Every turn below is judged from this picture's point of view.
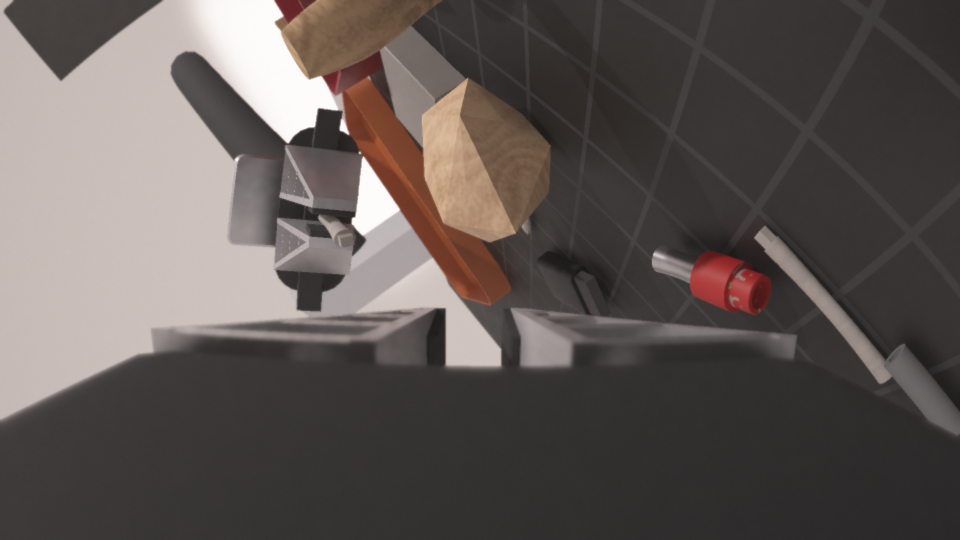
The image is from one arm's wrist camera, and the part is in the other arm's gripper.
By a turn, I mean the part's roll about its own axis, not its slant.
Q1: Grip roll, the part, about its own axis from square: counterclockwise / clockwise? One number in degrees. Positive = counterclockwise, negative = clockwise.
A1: 17

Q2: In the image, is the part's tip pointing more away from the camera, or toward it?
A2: toward

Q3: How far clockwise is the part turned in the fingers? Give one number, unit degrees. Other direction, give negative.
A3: -17
